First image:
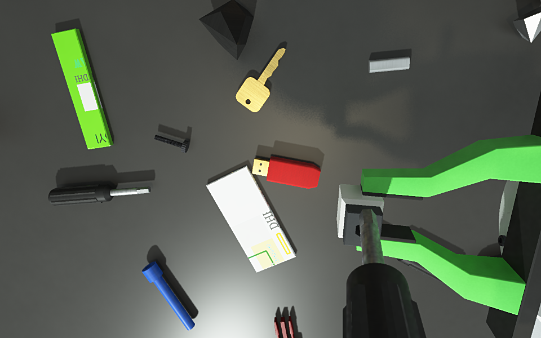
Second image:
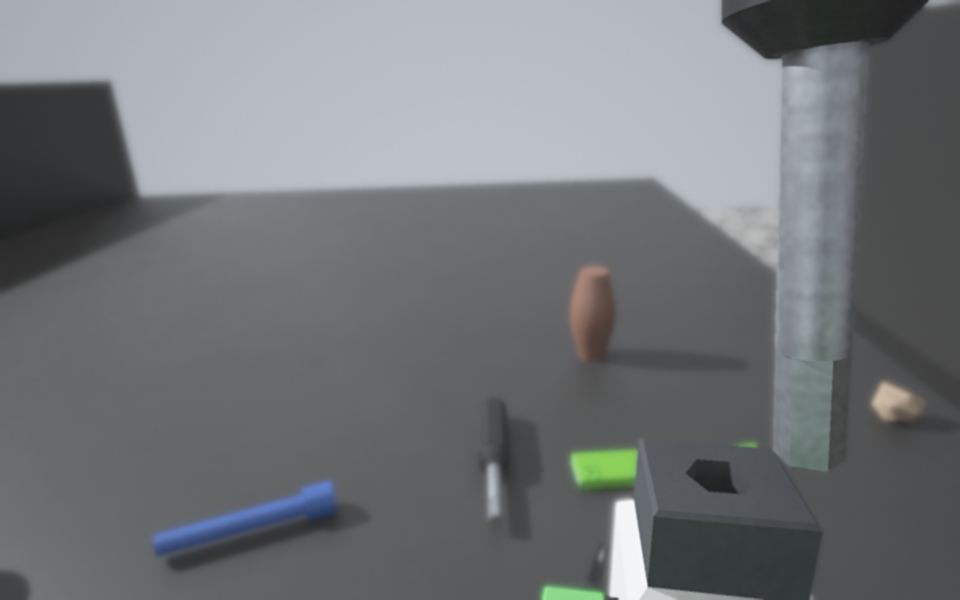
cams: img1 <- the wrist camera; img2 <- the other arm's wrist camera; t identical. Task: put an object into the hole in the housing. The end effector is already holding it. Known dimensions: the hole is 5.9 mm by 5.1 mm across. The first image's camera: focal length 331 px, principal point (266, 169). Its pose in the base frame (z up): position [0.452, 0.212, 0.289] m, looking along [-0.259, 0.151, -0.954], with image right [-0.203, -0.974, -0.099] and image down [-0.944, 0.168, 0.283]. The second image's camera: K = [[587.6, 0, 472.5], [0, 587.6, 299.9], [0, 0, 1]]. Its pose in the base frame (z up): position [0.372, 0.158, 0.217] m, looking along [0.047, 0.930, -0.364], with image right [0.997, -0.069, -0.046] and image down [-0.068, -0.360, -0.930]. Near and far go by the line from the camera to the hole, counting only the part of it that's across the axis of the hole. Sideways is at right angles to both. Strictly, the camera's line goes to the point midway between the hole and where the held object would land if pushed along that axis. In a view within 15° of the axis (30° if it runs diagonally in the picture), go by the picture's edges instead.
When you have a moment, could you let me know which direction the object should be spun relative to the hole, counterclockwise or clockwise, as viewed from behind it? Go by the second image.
Counterclockwise
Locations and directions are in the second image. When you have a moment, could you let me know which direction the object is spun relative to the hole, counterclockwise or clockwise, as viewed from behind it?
Clockwise
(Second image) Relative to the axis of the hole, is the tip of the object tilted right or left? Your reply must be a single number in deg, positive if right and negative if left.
6
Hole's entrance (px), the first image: (363, 230)
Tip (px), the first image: (367, 215)
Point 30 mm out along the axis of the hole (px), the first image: (375, 280)
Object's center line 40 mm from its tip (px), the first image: (378, 299)
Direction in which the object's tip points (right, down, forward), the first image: [0.22, -0.35, 0.91]
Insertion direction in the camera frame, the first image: [0.17, -0.26, 0.95]
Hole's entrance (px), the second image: (719, 476)
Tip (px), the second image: (808, 458)
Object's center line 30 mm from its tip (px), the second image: (822, 94)
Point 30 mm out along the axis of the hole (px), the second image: (764, 130)
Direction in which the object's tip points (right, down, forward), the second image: [0.10, 0.97, 0.24]
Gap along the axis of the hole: 2.6 mm
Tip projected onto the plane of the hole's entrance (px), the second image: (803, 485)
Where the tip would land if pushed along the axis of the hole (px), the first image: (366, 212)
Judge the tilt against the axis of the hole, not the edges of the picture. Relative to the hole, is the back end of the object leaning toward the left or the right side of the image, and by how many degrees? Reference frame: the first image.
Toward the left side, 4 degrees
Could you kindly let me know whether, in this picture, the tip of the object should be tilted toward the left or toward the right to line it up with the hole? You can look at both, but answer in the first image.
The tip should be tilted toward the left.
